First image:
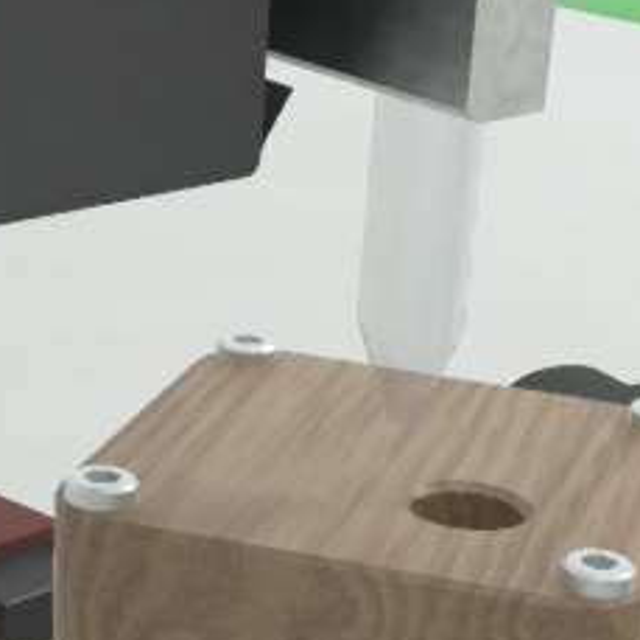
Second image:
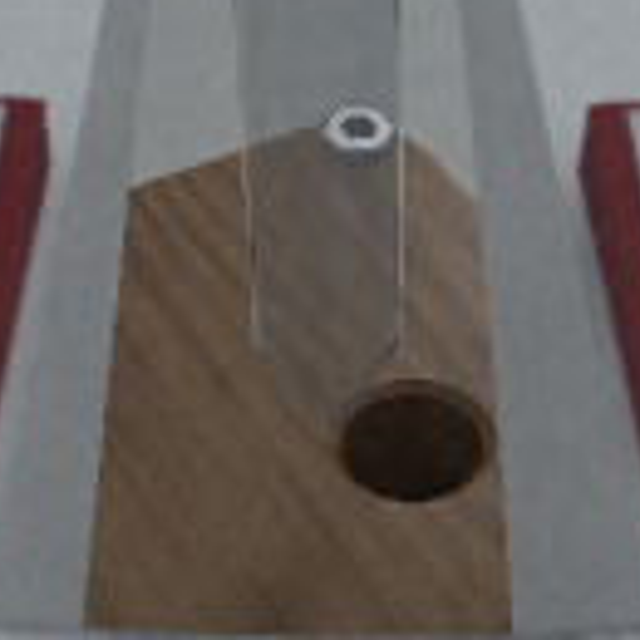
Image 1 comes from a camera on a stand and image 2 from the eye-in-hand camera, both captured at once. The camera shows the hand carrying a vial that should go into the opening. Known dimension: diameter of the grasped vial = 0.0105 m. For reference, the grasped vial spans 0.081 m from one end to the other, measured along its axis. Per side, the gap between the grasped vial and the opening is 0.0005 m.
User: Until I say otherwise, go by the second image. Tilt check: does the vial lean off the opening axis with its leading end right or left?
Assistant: Right
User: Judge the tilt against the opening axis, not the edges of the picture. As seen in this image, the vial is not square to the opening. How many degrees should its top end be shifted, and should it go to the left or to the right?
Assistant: 2 degrees, to the right
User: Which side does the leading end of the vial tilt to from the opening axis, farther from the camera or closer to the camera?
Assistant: Closer
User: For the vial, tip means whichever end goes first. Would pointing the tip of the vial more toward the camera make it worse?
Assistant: Yes
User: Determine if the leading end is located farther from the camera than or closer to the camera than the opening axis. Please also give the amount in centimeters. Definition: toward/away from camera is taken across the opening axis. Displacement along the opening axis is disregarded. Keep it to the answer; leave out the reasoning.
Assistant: Closer, 0.37 cm
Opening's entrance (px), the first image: (467, 504)
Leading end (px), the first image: (402, 419)
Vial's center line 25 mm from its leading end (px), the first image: (426, 158)
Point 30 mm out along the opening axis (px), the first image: (499, 199)
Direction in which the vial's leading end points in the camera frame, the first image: [-0.10, 0.90, 0.42]
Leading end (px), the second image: (329, 414)
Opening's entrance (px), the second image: (412, 439)
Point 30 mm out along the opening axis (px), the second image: (430, 165)
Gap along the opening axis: 0.75 cm
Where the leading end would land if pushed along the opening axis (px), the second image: (328, 473)
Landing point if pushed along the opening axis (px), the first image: (395, 491)
